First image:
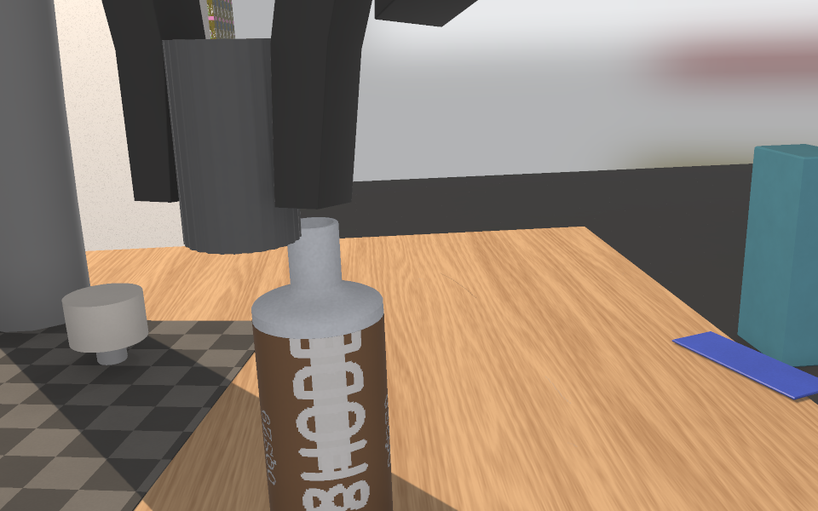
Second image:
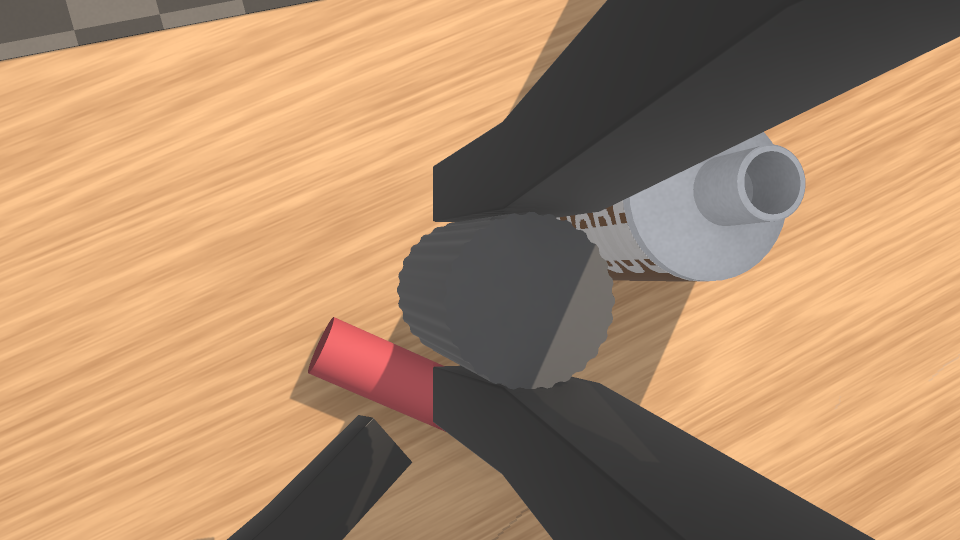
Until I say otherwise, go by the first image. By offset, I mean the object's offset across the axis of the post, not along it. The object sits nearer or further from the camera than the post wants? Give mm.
Nearer, 55.6 mm.

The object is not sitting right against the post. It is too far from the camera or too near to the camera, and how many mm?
Too near to the camera, by 55.6 mm.

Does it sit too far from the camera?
No.

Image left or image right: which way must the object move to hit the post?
Image right

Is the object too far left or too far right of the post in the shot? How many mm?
Left, 13.4 mm

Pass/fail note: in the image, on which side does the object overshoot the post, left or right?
Left
